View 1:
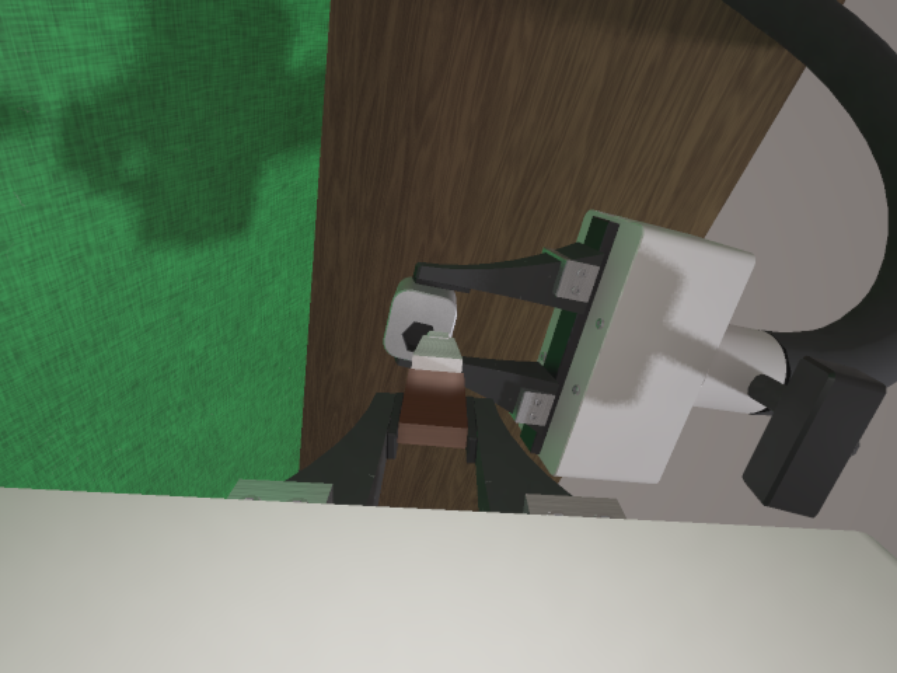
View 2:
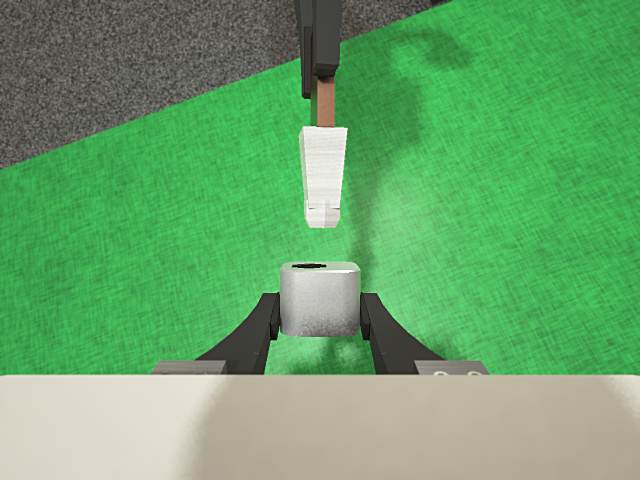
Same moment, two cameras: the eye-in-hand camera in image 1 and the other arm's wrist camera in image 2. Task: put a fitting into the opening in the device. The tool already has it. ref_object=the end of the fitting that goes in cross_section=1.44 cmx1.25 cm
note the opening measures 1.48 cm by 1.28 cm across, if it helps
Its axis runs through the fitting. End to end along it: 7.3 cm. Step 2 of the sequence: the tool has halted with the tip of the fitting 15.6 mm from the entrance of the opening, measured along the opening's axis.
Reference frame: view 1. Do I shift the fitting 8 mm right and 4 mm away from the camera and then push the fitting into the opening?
Not yet. That move goes the wrong way. Twist the fitting 9° clockwise, as seen from its tail end. Shift the fitting 8 mm left and 4 mm away from the camera. Then guide it straight in.
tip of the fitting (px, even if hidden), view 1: (437, 343)
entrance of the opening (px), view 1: (419, 338)
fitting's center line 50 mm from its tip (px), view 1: (434, 398)
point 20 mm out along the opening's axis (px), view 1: (416, 355)
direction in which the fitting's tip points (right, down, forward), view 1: [0.00, -0.32, 0.95]
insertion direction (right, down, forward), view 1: [0.00, -0.32, 0.95]
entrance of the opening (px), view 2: (309, 265)
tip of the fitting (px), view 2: (321, 227)
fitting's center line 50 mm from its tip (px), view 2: (321, 92)
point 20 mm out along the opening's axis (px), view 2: (309, 215)
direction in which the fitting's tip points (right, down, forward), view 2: [0.00, 1.00, 0.06]
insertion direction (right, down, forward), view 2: [0.00, 1.00, 0.06]
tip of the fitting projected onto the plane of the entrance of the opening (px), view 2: (321, 268)
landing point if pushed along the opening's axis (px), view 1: (438, 331)
